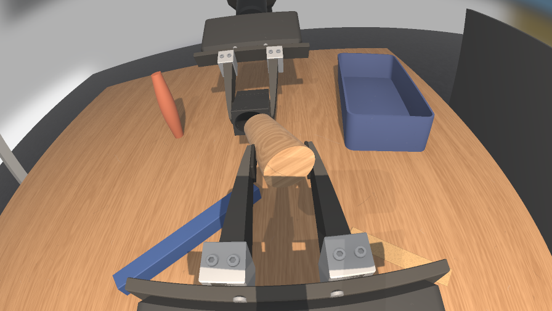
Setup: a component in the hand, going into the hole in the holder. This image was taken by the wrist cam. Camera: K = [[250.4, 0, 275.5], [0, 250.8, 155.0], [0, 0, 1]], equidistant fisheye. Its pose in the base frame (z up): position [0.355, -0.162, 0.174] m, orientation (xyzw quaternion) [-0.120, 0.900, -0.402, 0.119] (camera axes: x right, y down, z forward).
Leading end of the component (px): [257, 125]
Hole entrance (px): [250, 122]
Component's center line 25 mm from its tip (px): [262, 130]
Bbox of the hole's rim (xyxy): [234, 111, 267, 133]
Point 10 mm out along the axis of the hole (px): [250, 127]
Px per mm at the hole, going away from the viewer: 0.9
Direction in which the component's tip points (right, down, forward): [-0.21, -0.30, 0.93]
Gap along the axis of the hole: 6.0 mm
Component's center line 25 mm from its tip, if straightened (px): [256, 139]
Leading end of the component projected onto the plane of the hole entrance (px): [258, 122]

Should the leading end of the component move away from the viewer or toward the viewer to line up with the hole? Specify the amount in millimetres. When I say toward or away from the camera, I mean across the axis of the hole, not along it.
Away, 1.2 mm

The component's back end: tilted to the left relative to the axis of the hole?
No

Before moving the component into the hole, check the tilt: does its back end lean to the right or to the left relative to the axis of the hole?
Right

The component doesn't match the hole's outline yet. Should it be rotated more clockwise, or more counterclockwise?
It should be rotated more clockwise.

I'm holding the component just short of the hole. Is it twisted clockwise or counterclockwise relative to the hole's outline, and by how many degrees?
Counterclockwise, 22 degrees.

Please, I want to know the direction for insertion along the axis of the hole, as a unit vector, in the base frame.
[0.34, -0.93, -0.09]

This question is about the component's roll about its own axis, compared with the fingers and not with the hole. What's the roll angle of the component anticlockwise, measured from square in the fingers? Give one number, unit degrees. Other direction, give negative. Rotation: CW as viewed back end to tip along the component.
23

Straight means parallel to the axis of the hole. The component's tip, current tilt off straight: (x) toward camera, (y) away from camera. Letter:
y

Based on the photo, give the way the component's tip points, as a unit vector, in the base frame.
[0.52, -0.78, -0.36]

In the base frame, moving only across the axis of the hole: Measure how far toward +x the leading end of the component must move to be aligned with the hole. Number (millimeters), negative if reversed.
6.4
